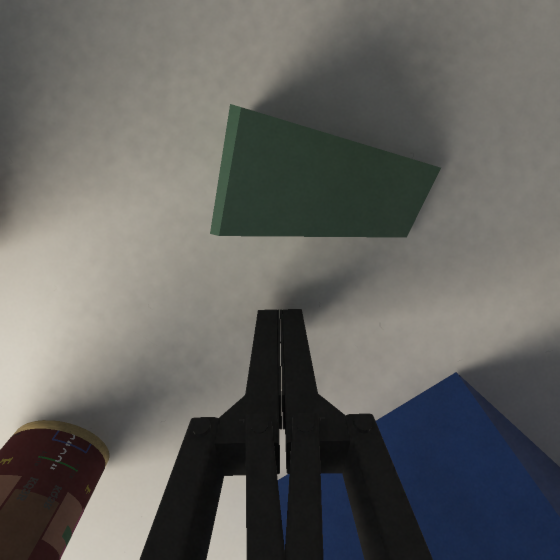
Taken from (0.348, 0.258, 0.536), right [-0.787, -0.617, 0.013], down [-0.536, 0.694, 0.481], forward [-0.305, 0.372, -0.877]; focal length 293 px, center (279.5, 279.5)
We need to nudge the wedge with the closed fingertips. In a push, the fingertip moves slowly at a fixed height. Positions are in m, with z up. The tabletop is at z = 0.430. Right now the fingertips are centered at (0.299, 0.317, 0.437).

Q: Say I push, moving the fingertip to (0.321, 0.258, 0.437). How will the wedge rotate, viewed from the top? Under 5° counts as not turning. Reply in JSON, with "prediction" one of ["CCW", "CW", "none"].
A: {"prediction": "CCW"}

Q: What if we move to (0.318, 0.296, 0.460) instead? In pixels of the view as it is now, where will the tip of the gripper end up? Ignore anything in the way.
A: (274, 300)

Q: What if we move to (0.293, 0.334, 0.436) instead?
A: (267, 355)

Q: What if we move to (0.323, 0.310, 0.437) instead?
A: (244, 285)

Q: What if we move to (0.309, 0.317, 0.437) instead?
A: (261, 315)
